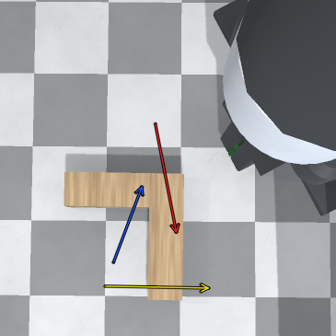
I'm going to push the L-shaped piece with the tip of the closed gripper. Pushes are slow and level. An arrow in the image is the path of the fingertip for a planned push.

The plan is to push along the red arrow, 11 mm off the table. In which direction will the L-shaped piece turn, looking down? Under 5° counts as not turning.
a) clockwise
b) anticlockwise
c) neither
a
